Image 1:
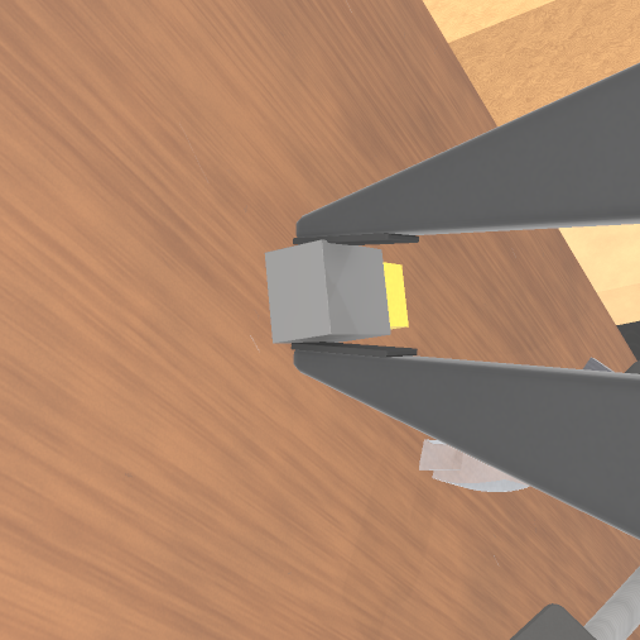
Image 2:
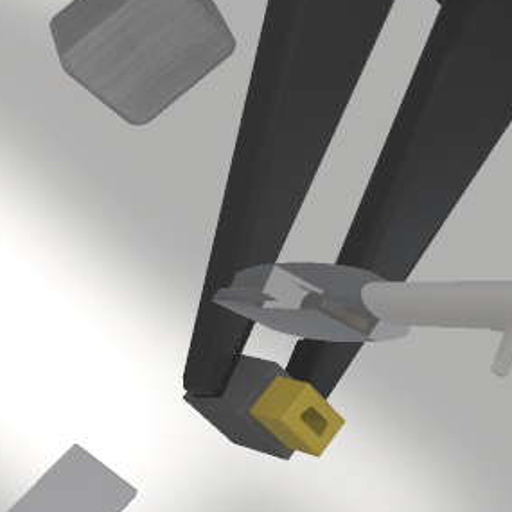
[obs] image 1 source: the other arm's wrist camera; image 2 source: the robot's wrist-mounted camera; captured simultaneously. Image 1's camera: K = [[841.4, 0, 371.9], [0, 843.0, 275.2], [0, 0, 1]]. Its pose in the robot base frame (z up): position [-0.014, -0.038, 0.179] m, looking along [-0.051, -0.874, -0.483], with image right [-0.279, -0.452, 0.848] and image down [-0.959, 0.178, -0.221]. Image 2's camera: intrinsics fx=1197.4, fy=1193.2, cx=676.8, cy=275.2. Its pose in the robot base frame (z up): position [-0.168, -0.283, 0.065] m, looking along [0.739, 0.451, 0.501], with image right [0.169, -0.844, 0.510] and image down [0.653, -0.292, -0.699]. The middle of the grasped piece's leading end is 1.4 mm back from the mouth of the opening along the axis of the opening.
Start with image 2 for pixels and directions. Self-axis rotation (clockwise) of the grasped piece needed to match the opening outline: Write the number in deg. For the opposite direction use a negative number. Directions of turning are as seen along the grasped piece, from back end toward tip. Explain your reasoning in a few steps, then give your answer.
Across its tip, its midline runs from [225, 307] to [231, 294]
Matched to the opening, that would run from [223, 306] to [232, 295]
So it's rolled about 16° counterclockwise
Answer: 16

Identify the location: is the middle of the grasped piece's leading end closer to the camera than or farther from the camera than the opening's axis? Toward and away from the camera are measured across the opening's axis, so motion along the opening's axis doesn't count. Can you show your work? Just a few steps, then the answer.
Image 2: tip at [228, 301], opening at [315, 421]
Image 1: tip at [426, 456], opening at [387, 299]
Let g be the gap along the axis, d the offset away from image 2's camera, and s the offset downward in image 2
s ≈ -14.2 mm
In image 2 it looks -16.7 mm out along the axis: 0.61 g + 0.79 d + 0.05 s = -16.7
In image 1 it looks 24.3 mm across the axis (down is positive): -0.97 d - 0.25 s = 24.3
Solving: g = 1.5 mm, d = -21.4 mm
Answer: closer

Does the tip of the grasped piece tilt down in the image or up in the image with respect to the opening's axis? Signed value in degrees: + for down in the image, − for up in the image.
4

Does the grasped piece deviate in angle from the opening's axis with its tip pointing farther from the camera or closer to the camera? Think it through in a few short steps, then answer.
If it were straight, the grasped piece would be seen about 33° from end-on
It's seen about 27° from end-on
Its back end leans 33 - 27 = 6° closer to the camera, so its tip points farther from the camera
Answer: farther
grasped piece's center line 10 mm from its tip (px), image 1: [456, 456]
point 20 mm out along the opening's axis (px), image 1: [444, 303]
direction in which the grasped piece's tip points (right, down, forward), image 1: [-0.56, -0.18, -0.81]
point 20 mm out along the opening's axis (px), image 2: [398, 444]
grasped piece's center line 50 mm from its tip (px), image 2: [441, 304]
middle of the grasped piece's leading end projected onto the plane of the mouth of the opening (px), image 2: [222, 300]
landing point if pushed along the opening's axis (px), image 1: [421, 457]
